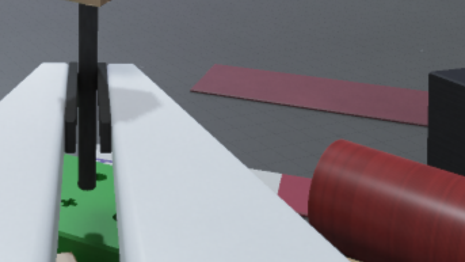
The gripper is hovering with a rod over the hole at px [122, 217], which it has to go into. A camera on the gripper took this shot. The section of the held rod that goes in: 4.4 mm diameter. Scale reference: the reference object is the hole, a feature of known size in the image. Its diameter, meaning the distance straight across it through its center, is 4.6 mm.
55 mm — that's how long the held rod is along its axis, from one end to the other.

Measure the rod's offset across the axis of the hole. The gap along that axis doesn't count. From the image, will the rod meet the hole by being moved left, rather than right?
No
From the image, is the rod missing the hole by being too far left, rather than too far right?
Yes
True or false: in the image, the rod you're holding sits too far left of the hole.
True
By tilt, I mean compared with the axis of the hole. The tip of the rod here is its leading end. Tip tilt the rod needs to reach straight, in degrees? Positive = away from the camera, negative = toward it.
-7°
